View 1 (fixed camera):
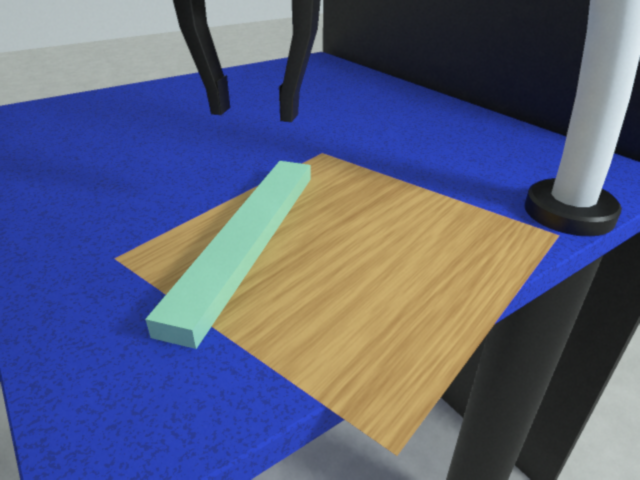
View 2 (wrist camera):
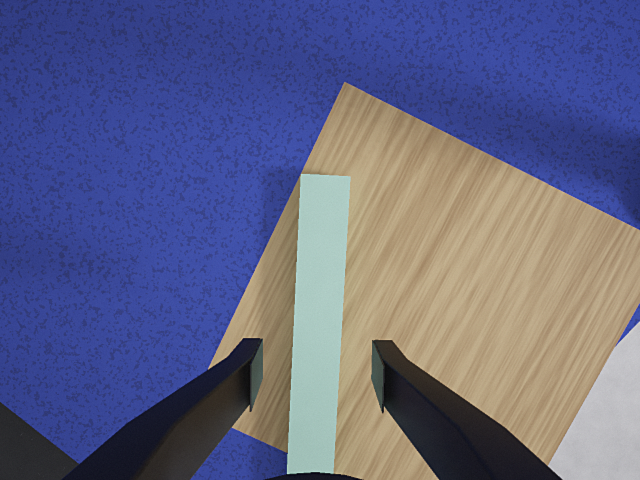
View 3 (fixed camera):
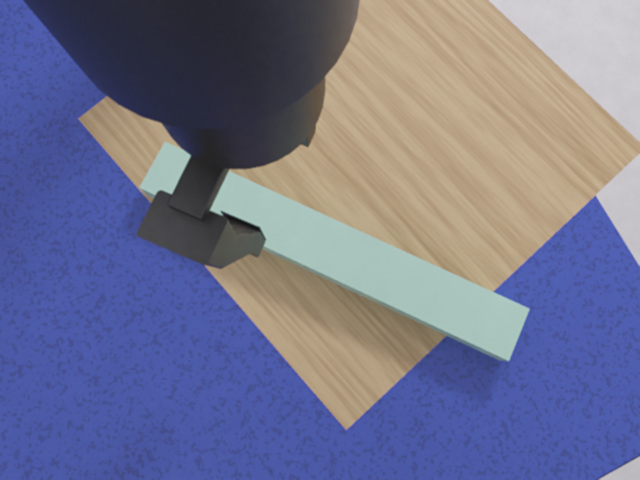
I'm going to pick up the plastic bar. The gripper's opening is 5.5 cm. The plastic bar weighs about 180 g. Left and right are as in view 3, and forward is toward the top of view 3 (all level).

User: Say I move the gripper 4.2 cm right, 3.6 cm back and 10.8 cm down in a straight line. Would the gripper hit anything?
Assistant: Yes
